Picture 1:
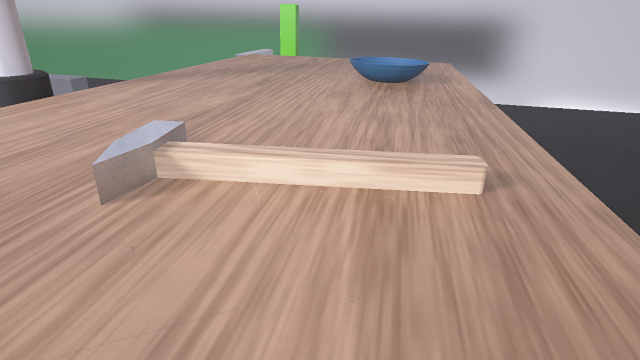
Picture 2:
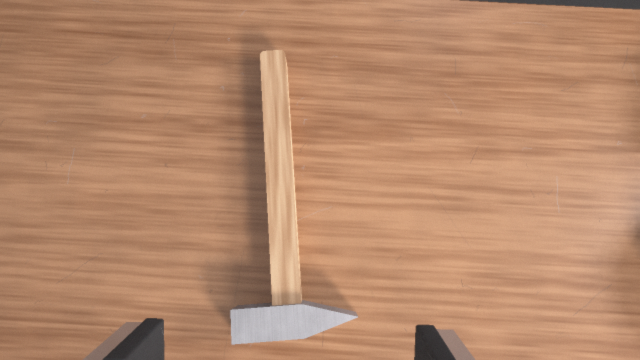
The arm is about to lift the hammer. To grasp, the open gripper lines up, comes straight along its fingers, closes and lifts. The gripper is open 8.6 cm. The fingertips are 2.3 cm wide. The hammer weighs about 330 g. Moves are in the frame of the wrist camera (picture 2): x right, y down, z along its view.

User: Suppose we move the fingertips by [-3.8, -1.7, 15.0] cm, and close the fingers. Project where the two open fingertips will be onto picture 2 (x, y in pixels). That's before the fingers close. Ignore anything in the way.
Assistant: [197, 238] and [312, 241]

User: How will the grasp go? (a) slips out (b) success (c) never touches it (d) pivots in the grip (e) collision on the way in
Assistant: a
